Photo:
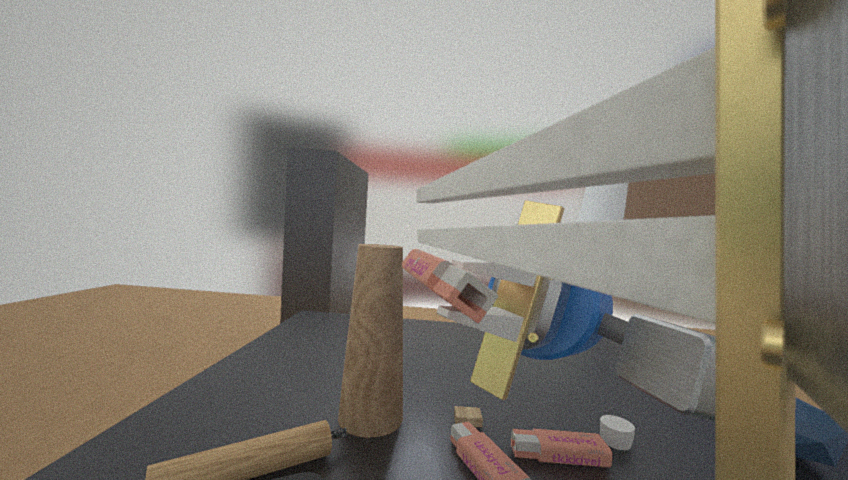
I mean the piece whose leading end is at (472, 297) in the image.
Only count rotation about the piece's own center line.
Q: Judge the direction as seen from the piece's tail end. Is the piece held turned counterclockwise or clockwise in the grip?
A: Counterclockwise
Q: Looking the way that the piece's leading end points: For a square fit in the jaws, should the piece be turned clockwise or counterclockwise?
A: Clockwise
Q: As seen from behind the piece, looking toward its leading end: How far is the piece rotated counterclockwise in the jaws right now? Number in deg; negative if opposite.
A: 21
